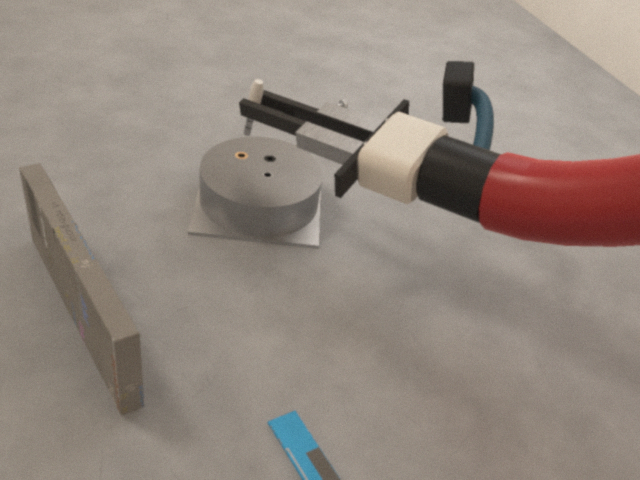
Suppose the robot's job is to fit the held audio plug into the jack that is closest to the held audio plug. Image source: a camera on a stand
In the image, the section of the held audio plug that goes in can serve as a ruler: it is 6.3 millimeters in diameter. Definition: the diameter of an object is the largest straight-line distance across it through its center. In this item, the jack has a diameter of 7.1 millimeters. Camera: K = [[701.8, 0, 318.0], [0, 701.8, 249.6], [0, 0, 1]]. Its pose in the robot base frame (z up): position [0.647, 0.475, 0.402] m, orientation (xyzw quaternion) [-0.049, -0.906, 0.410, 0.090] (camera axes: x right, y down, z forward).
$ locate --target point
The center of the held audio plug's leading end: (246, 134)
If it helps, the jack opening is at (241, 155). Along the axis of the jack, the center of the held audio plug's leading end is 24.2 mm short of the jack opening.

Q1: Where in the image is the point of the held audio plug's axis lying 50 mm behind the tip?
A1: (257, 88)

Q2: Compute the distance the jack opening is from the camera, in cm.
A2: 66.0 cm

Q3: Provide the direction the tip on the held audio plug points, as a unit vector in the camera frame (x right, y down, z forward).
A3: [-0.25, 0.68, 0.69]

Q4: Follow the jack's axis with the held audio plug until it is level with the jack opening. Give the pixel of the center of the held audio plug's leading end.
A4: (245, 156)

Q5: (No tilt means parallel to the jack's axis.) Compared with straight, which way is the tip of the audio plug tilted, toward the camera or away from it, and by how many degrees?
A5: Away from the camera, 5.3°

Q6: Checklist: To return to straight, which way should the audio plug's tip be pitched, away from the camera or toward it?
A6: The tip should be pitched 5.3° toward the camera.

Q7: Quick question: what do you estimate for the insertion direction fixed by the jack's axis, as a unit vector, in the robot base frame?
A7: [0.00, 0.00, -1.00]

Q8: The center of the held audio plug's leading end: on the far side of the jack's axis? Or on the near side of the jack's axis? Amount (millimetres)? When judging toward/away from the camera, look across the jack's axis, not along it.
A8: Near side, 2.0 mm

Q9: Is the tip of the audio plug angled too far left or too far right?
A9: Too far left

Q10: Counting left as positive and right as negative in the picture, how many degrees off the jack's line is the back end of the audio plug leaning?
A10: -7.4°

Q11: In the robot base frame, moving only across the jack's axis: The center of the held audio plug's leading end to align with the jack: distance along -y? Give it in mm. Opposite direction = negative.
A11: 2.4

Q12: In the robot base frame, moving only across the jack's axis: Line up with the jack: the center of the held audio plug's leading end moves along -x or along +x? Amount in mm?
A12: +x, 3.2 mm

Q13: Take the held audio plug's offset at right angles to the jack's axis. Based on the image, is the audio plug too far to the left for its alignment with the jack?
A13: No

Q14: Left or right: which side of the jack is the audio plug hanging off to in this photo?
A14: right

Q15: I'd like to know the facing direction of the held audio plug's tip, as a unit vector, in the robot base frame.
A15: [0.12, -0.11, -0.99]
